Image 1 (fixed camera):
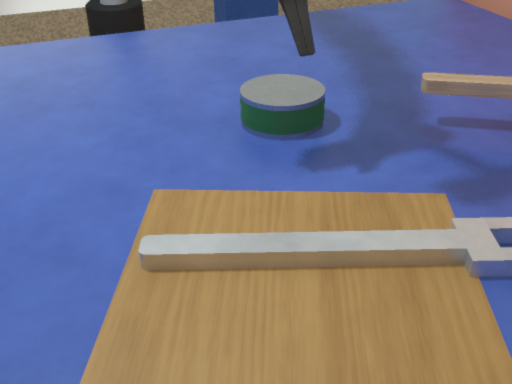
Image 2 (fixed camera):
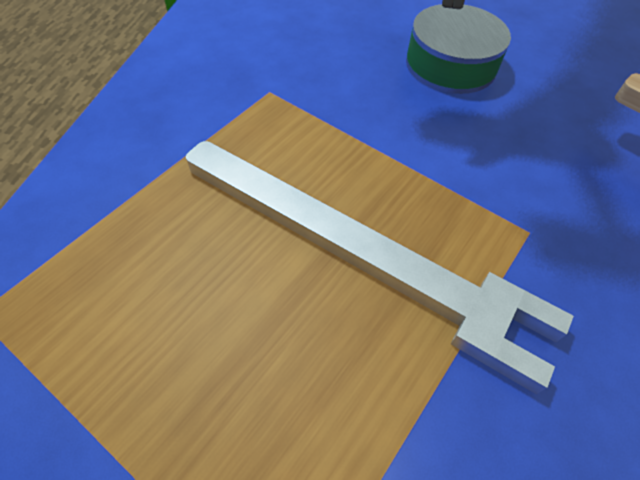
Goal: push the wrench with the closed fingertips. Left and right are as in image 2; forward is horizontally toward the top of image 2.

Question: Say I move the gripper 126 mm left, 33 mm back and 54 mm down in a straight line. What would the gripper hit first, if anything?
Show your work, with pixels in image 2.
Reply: Path of the gripper's tip: (451, 8) to (255, 106)
Height above the table: 104 mm to 49 mm
Nothing is in the way.
Answer: Nothing
